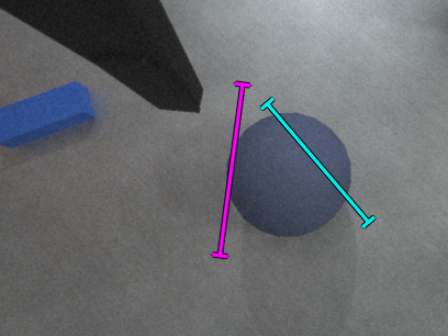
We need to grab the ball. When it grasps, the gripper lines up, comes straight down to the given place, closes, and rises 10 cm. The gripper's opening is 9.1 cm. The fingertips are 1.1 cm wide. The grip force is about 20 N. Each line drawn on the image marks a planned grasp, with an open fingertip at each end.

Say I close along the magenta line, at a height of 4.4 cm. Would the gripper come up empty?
Yes
